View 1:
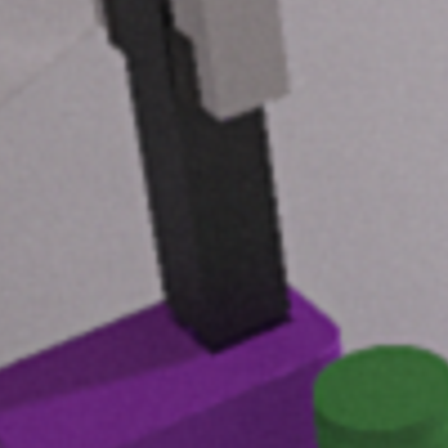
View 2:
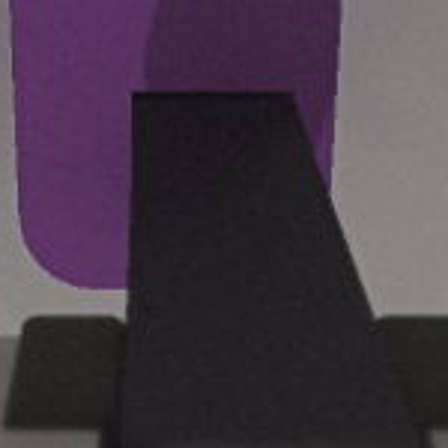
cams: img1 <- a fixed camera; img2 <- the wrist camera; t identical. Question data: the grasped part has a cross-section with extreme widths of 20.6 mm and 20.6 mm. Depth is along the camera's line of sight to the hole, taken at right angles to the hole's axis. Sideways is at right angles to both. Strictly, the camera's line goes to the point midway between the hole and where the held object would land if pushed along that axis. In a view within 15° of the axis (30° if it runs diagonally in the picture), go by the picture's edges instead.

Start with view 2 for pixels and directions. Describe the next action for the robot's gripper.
It's lined up and straight, so slide it straight in.
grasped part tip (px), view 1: (228, 307)
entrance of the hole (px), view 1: (229, 317)
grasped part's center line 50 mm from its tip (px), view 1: (201, 125)
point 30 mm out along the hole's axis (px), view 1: (214, 211)
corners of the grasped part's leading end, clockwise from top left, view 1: (164, 303), (244, 270), (291, 310), (210, 344)
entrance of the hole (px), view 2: (211, 170)
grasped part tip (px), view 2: (212, 176)
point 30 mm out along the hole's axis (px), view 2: (221, 251)
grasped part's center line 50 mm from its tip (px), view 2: (234, 336)
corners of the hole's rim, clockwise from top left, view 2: (130, 91), (294, 91), (287, 245), (131, 245)
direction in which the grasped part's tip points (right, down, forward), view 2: [0.00, -0.44, 0.90]
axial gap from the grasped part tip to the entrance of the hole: 3.0 mm
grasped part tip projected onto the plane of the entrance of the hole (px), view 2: (211, 169)
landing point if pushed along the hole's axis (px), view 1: (229, 317)
